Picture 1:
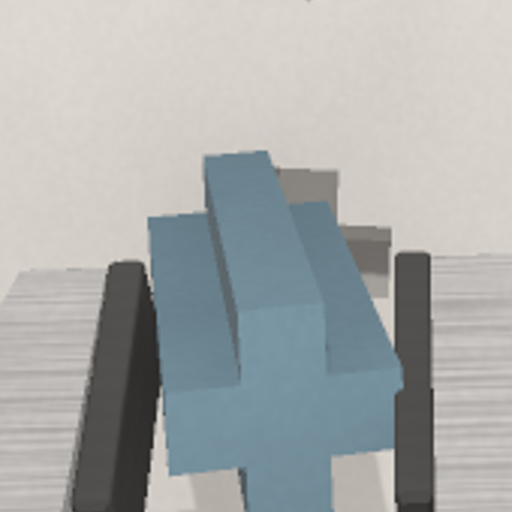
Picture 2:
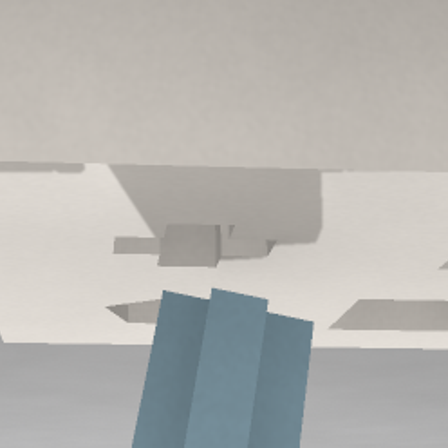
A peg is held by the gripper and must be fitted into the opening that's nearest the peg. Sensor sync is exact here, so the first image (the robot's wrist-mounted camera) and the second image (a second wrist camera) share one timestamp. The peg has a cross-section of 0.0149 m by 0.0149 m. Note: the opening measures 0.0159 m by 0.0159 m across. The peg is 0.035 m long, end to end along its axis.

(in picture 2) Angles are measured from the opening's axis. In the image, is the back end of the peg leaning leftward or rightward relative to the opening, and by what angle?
Leftward, 11°
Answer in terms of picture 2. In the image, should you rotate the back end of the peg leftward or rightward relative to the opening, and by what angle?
Rightward, 11°
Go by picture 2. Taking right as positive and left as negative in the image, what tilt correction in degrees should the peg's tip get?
-11°
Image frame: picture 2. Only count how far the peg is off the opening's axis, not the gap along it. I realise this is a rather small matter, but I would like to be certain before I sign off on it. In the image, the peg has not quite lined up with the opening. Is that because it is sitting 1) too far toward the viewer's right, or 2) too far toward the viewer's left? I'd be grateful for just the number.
1
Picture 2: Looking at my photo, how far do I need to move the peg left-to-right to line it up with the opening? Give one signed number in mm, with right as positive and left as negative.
-4.2 mm
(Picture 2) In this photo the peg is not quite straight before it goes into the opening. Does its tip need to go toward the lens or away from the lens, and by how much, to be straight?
Toward the lens, 2°
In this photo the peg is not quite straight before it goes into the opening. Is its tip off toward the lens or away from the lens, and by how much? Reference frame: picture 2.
Away from the lens, 2°
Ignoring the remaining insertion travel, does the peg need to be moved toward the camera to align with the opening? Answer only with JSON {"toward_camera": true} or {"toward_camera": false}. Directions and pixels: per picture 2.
{"toward_camera": true}
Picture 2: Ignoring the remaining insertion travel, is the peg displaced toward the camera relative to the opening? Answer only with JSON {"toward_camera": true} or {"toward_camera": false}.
{"toward_camera": false}
